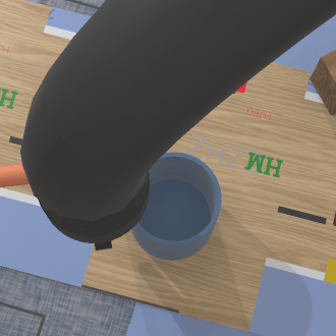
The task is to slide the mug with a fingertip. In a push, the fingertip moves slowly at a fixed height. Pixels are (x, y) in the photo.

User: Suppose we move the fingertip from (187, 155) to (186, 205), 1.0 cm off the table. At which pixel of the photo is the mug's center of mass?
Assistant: (167, 205)

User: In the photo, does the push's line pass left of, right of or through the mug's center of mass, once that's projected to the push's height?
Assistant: Right of it

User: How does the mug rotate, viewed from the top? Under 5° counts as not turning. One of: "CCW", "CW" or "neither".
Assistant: CW
